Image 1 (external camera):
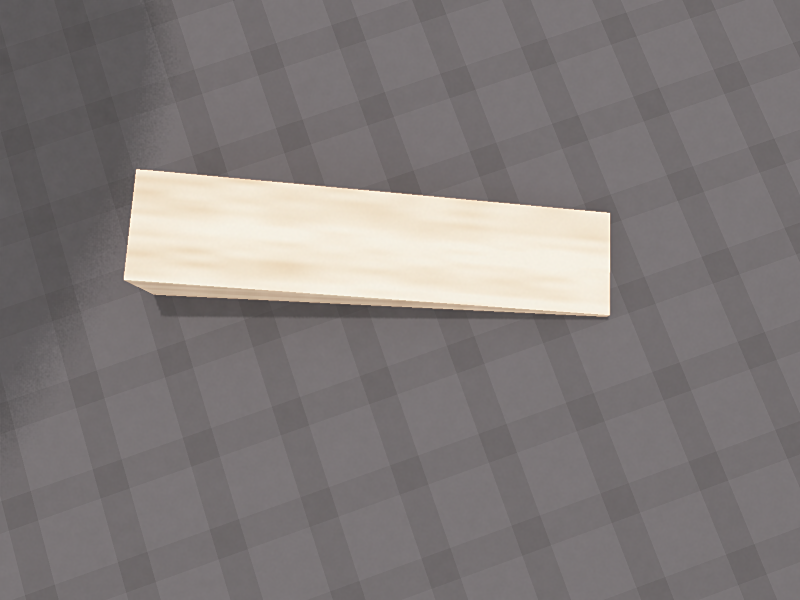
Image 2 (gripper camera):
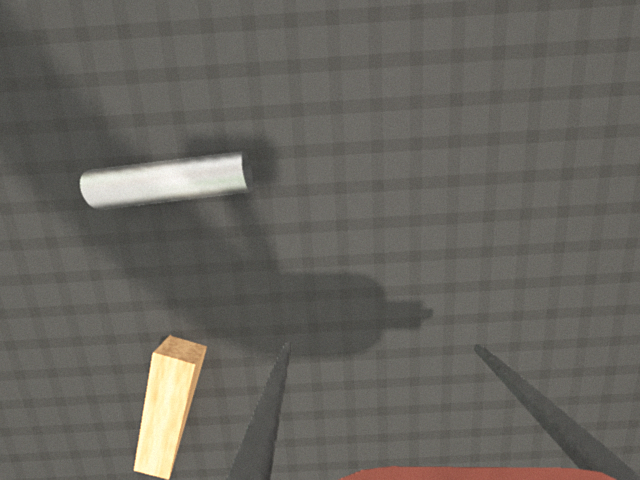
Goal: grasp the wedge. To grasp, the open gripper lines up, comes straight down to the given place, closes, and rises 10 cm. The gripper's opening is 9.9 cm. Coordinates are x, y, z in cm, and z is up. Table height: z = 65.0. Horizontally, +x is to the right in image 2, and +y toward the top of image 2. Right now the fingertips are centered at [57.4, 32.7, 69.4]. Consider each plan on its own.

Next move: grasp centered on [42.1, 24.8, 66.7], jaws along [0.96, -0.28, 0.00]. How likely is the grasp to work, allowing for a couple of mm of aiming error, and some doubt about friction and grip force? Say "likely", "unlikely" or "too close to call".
unlikely

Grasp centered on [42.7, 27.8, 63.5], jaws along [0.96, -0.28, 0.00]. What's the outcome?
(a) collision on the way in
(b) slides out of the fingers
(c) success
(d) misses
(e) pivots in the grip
a

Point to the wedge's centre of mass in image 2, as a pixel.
[169, 400]

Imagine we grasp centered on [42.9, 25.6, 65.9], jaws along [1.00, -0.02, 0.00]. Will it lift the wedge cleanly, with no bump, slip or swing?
Yes.

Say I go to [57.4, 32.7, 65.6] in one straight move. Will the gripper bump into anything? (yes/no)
no

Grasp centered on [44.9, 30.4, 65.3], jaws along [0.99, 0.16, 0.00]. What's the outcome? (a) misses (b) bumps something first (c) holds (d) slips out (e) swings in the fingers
d

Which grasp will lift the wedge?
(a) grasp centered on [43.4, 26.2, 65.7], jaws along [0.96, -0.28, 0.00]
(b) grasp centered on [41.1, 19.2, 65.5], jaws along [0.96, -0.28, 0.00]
(a)
